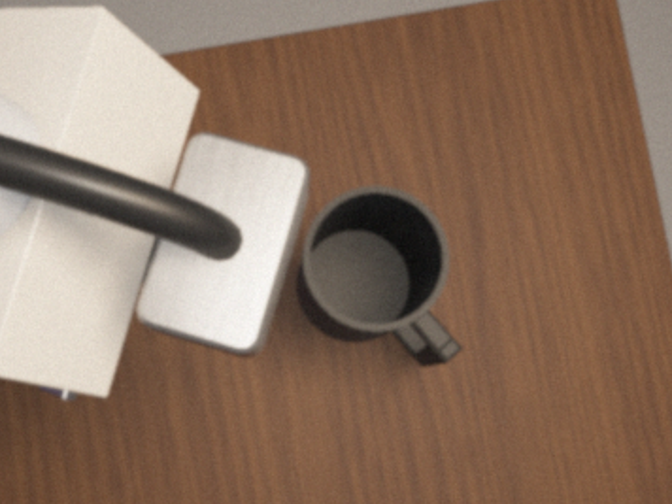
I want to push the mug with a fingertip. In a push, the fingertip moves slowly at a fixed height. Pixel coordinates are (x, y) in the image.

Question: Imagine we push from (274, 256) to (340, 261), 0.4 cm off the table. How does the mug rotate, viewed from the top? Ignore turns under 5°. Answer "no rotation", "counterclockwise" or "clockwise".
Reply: clockwise
